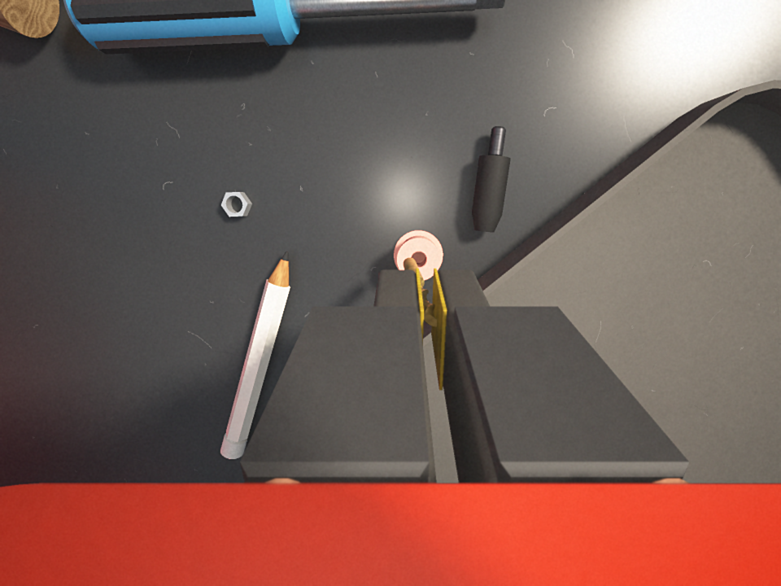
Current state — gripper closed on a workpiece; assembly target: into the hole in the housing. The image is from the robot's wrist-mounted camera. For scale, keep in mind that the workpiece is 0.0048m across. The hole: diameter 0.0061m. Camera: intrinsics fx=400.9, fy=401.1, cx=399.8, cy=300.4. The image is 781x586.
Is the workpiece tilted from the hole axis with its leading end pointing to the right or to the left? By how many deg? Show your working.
Leading end at (409, 263)
50 mm back along its center line: (428, 312)
If it were straight, that would be at (406, 290)
The difference has a component of 22.1 px to the right
At about 4.07 px/mm, that's 22.1 / 4.07 = 5.4 mm
Its rear end leans asin(5.4 / 50) = 6° that way, so its leading end points to the left
So: 6° left

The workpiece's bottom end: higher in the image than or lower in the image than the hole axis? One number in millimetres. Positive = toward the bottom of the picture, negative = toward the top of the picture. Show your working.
Leading end at (409, 263), hole at (418, 259)
Gap along the axis ≈ 9.2 mm
Pushed straight in, it lands at (409, 260)
Its miss has a component of 0.7 px toward the bottom of the picture
Scale that way ≈ 2.57 px/mm
Offset = 0.7 / 2.57 = 0.3 mm
So: 0.3

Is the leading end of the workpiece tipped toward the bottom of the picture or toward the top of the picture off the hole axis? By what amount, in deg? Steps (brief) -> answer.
Leading end at (409, 263)
50 mm back along its center line: (428, 312)
If it were straight, that would be at (406, 290)
The difference has a component of 23.0 px toward the bottom of the picture
At about 3.96 px/mm, that's 23.0 / 3.96 = 5.8 mm
Its rear end leans asin(5.8 / 50) = 7° that way, so its leading end points toward the top of the picture
So: 7° up

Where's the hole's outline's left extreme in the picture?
(410, 259)

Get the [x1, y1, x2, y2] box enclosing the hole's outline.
[410, 251, 426, 267]

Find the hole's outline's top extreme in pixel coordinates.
(418, 251)

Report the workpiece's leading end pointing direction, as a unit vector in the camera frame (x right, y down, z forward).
[-0.07, -0.33, 0.94]

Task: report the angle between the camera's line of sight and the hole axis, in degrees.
7

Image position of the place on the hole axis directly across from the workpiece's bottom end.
(418, 262)

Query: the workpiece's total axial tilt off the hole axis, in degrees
9
